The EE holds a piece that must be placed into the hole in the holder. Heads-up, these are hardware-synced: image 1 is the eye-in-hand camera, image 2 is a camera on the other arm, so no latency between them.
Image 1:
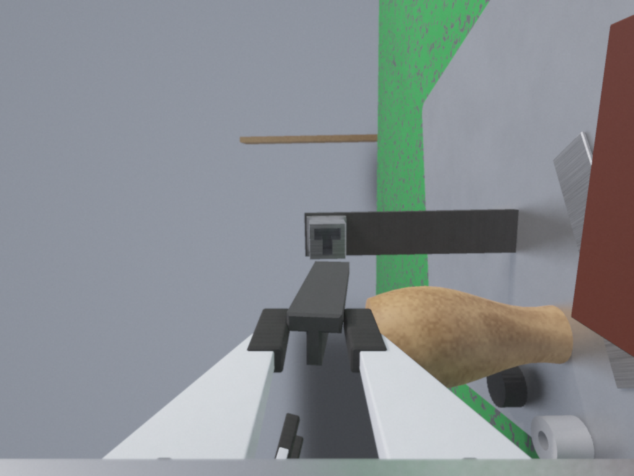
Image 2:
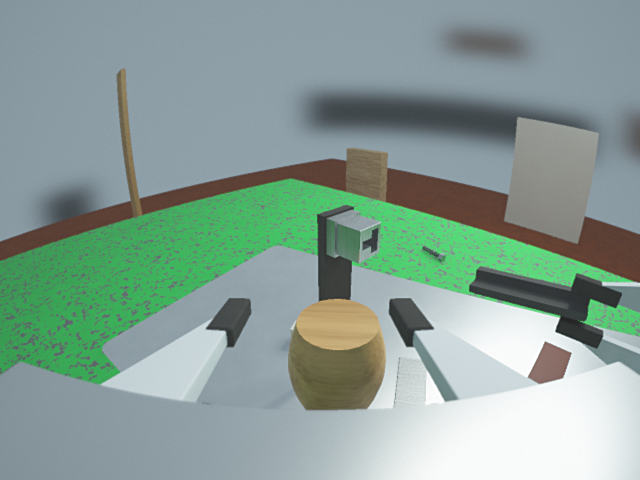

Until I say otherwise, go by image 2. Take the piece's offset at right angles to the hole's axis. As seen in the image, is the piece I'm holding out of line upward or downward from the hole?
downward
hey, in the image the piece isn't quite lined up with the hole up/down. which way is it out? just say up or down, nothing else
down
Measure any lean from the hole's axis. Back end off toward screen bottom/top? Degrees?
Toward screen top, 6°
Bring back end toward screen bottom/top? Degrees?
Toward screen bottom, 6°
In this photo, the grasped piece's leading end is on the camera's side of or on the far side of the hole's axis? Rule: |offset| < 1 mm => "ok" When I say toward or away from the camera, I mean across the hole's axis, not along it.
Camera's side
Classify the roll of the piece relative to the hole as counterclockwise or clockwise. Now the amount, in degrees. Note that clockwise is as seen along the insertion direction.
Clockwise, 1 deg
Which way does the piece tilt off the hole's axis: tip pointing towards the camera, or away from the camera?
Away
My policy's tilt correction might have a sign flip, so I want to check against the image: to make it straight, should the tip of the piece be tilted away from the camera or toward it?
The tip should be tilted toward the camera.
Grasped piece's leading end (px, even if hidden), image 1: (332, 277)
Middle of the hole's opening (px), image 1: (327, 241)
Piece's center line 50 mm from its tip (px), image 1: (321, 314)
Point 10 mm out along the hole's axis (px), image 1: (327, 244)
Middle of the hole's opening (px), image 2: (370, 242)
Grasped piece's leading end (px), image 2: (473, 282)
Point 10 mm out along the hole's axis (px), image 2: (381, 246)
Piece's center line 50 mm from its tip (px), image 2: (552, 302)
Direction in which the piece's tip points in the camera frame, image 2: [-0.70, -0.17, 0.69]
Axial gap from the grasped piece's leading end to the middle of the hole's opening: 81 mm
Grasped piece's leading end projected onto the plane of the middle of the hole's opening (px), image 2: (367, 243)
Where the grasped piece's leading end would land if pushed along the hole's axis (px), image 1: (327, 246)
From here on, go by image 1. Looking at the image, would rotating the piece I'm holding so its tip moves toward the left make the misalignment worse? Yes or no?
No
